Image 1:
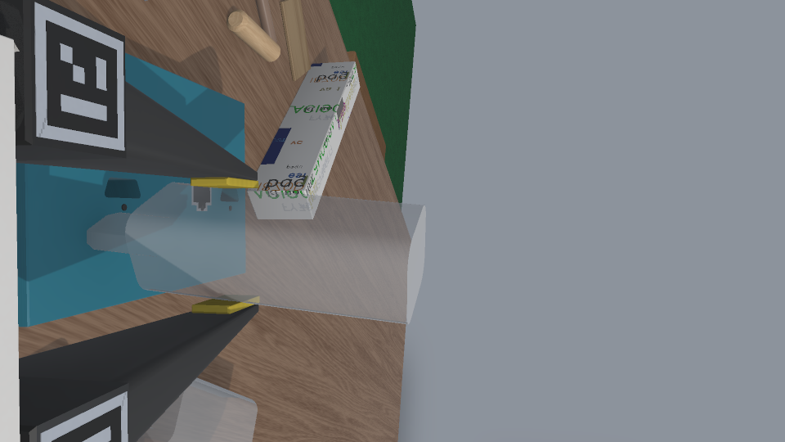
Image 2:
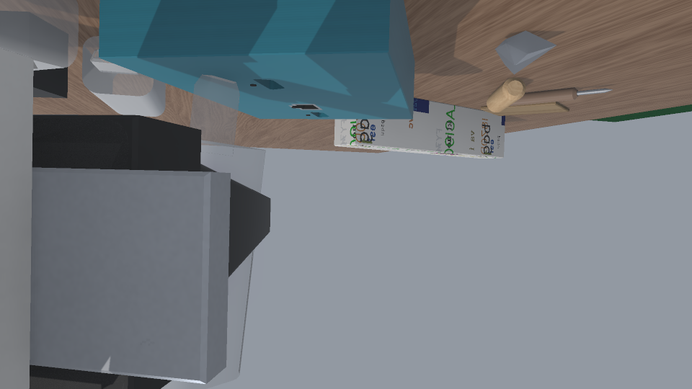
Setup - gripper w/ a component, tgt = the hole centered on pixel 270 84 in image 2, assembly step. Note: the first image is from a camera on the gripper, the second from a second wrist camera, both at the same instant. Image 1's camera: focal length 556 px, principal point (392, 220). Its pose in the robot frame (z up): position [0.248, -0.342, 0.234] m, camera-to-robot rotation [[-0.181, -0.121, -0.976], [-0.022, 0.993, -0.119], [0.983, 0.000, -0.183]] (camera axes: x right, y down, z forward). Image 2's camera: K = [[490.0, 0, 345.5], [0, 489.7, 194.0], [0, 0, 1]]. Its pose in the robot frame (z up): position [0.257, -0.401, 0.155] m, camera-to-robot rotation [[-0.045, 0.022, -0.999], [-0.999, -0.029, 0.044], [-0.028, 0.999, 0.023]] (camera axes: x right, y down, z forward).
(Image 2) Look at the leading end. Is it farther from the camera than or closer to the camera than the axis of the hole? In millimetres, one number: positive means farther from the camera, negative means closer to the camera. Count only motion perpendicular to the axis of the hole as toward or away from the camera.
-6
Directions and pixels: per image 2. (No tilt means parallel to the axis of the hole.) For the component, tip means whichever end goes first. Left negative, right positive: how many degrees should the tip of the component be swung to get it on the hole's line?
-5.1°
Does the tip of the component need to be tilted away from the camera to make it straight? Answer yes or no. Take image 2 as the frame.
yes
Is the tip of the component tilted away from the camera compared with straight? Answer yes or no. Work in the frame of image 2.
no
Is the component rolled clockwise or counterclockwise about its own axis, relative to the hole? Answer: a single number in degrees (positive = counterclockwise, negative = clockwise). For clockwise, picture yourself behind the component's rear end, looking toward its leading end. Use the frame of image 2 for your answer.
28.0
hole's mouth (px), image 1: (123, 188)
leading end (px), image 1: (99, 227)
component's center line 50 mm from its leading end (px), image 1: (266, 246)
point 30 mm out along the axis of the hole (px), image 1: (215, 187)
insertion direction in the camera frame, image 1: [-0.98, 0.00, 0.18]
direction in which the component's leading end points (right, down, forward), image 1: [-0.98, -0.10, 0.18]
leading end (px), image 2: (221, 79)
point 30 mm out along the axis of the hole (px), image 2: (268, 178)
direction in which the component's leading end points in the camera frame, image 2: [0.12, -0.99, -0.04]
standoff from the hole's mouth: 1 mm
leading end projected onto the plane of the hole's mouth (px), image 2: (221, 77)
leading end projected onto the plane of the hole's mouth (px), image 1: (97, 227)
